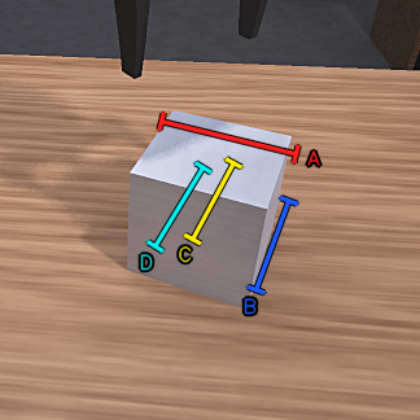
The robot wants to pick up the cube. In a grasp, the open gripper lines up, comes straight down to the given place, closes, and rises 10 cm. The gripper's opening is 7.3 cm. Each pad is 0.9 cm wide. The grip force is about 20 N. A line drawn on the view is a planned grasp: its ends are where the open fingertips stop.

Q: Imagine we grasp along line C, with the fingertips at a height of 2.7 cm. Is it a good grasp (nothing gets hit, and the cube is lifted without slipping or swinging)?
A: No.
